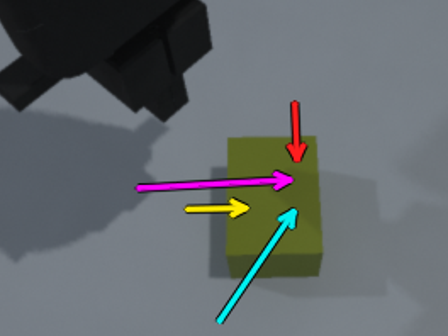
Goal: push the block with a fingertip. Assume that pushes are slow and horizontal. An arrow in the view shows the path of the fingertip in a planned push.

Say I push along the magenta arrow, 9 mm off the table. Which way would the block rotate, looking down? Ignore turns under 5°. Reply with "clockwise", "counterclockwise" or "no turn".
clockwise
